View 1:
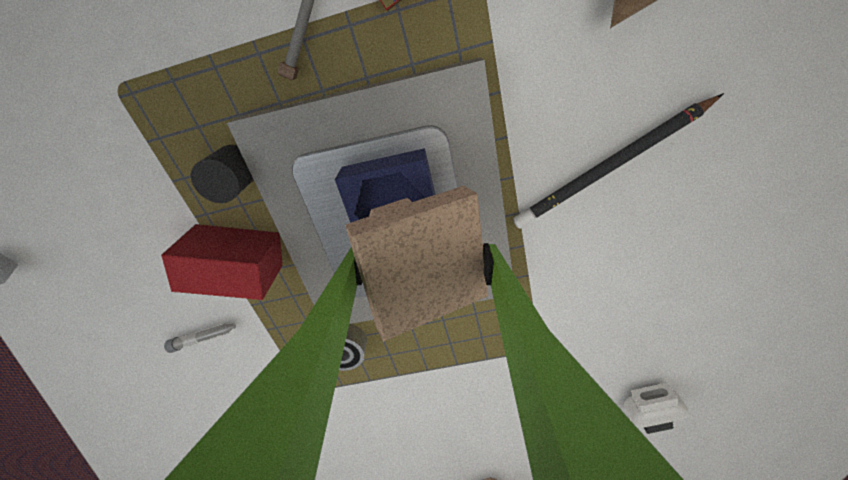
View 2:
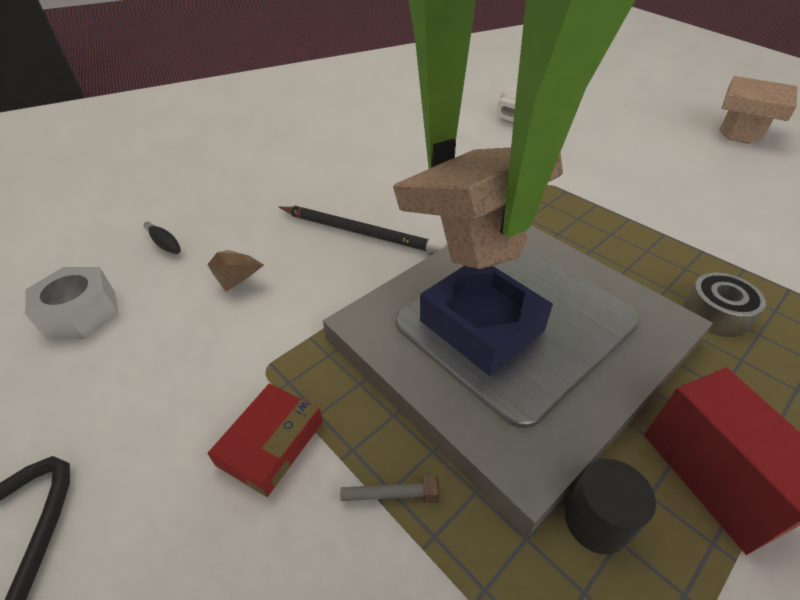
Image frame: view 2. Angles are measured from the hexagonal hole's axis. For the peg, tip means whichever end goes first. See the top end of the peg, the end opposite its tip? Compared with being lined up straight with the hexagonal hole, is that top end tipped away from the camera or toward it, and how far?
Away from the camera, 15 degrees.
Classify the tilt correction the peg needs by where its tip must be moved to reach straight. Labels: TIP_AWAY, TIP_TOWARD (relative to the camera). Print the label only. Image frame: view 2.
TIP_AWAY
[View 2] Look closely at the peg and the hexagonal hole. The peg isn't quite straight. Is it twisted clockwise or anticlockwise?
clockwise
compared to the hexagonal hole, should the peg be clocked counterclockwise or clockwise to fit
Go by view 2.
counterclockwise
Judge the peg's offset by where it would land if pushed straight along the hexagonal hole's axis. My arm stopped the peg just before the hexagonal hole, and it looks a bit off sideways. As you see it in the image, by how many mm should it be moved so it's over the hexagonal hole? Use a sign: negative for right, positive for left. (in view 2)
-1.5 mm
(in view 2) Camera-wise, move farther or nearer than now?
Nearer
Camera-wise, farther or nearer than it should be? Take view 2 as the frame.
Farther
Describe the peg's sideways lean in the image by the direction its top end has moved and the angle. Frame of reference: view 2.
Left, 19°
